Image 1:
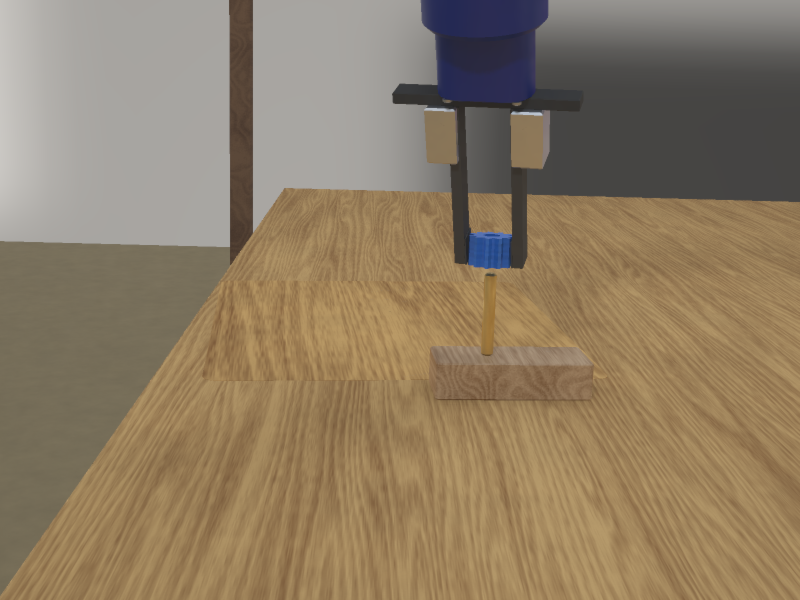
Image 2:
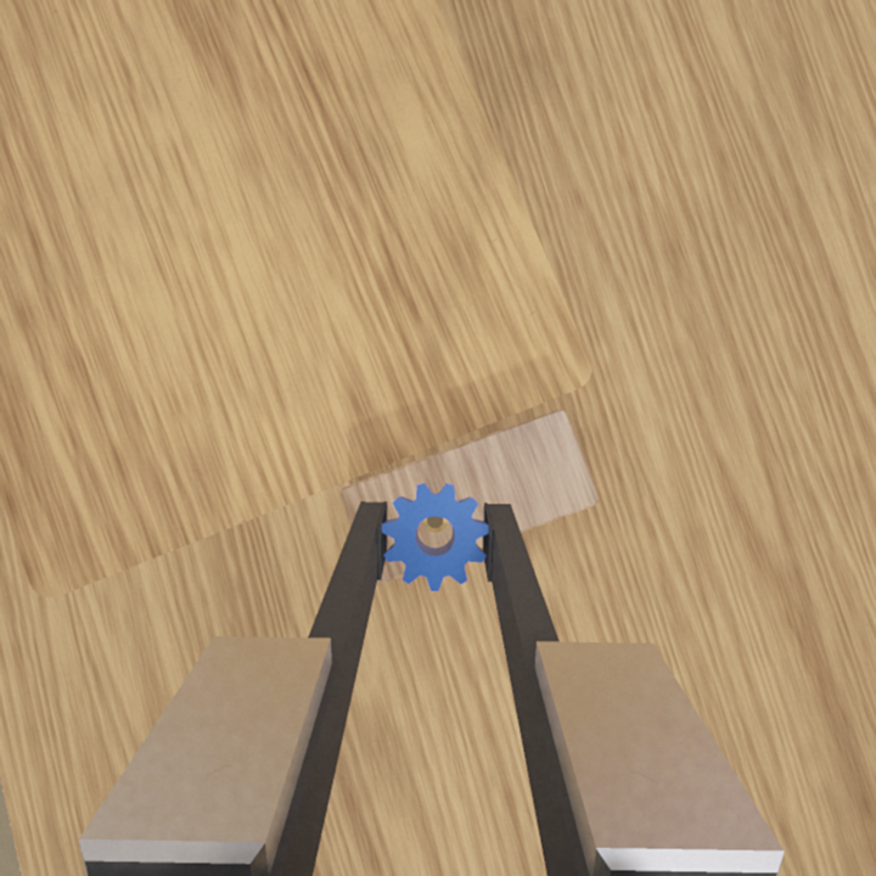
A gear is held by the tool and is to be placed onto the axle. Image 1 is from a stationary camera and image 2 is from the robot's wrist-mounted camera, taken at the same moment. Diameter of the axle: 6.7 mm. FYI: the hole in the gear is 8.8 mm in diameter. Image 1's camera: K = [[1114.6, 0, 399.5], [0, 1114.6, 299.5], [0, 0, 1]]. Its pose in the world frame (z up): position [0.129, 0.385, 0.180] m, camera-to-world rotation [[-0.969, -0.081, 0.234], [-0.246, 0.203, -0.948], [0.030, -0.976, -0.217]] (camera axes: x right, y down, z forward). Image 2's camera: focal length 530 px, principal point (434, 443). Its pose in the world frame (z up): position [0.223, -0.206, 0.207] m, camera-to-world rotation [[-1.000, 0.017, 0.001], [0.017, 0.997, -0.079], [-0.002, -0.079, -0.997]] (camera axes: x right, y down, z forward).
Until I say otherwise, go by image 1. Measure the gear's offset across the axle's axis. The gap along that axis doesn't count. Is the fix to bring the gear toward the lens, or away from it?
Away from the lens, 2.2 mm.
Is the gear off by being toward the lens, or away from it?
Toward the lens, 2.2 mm.
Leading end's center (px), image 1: (490, 264)
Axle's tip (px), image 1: (490, 272)
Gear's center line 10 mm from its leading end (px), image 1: (491, 246)
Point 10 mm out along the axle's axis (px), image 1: (491, 254)
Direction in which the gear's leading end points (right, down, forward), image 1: [-0.03, 0.98, 0.22]
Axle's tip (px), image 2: (435, 520)
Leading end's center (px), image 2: (435, 530)
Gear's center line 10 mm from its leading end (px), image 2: (435, 533)
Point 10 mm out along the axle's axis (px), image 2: (435, 522)
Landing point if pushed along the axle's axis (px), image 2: (435, 528)
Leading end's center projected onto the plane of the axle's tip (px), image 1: (490, 273)
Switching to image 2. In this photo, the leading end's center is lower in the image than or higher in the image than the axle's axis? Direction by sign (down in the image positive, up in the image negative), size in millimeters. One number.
2.2
